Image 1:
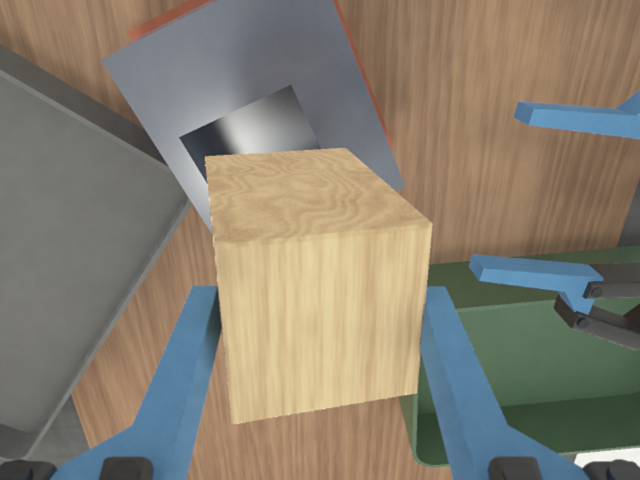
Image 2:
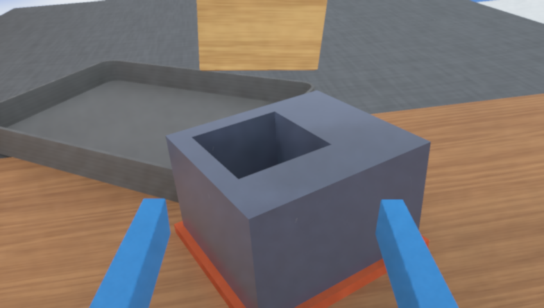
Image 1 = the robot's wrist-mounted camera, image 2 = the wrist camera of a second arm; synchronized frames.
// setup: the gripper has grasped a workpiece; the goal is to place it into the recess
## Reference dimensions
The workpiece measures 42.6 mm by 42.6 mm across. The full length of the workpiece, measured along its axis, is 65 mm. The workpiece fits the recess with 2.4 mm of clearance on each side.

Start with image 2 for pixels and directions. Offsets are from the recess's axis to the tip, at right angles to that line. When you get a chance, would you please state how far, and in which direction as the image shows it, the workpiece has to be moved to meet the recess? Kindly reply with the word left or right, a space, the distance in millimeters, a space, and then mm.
left 1 mm

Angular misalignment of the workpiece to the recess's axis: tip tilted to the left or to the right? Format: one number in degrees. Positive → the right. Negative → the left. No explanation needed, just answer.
-6

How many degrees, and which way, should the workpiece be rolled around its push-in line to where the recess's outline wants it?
24° counterclockwise.

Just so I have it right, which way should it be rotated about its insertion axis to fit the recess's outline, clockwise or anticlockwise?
Anticlockwise

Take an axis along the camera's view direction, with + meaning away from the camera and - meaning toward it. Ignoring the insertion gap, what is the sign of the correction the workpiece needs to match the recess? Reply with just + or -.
+

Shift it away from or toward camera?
Away

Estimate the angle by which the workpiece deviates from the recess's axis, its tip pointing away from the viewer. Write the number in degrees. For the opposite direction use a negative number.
10

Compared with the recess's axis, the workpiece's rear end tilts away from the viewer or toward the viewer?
Toward
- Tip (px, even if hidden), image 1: (279, 217)
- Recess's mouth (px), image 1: (262, 165)
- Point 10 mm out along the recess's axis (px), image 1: (261, 175)
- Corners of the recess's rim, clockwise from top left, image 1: (178, 137), (291, 84), (340, 191), (238, 235)
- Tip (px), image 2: (253, 46)
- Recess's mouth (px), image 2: (259, 140)
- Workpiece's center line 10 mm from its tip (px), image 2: (254, 21)
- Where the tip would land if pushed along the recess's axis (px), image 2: (261, 147)
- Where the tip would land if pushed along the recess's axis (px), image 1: (280, 164)

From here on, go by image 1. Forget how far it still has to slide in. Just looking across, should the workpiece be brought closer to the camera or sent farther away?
farther away
